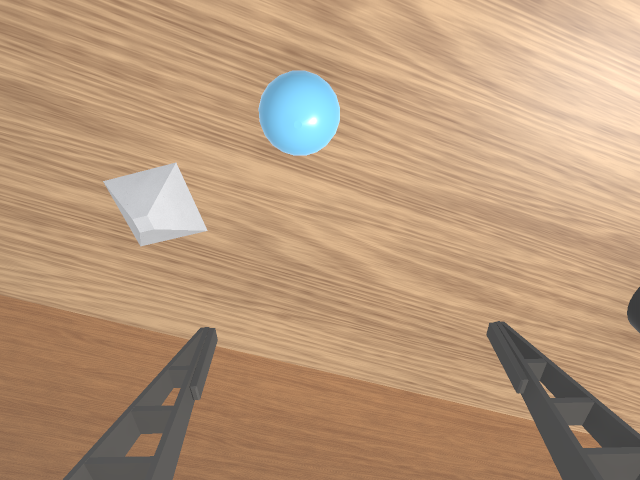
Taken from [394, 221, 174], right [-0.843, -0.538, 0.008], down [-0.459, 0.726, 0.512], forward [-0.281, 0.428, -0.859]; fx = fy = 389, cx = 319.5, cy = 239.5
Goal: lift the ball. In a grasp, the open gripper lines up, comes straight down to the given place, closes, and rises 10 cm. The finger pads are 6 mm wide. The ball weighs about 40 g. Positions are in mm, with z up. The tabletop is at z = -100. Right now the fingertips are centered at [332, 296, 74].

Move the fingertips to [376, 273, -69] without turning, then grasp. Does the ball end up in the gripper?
Yes.
